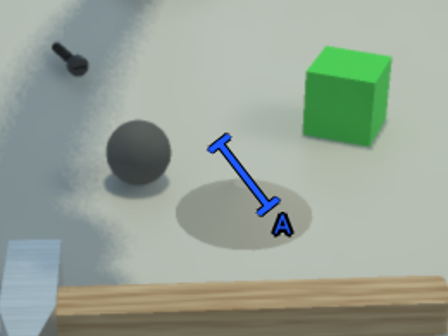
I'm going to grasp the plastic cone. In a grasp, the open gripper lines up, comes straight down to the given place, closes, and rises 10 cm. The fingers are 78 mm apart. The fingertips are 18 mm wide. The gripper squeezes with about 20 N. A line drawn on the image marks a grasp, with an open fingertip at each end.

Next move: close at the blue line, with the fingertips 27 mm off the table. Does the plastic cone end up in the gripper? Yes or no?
No
